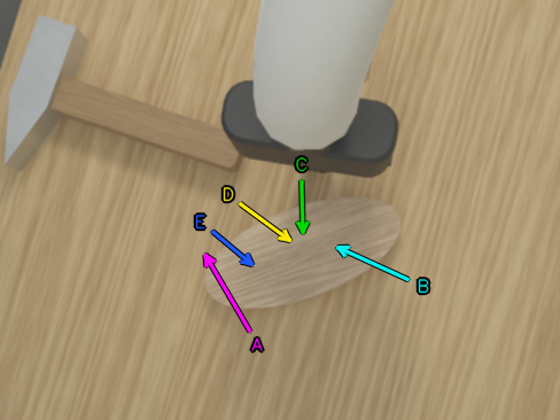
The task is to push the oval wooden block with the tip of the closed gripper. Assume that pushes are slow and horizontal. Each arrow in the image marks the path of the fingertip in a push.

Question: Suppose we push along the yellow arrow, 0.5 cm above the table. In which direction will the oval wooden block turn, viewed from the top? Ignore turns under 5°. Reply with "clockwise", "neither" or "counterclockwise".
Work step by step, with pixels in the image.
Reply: The push goes from (240, 204) to (289, 239).
In the image, it goes mostly right.
The center of mass is at (303, 253).
The push's line passes through the center of mass.
Pushing right, through the center of mass, slides it with almost no turn.
Answer: neither
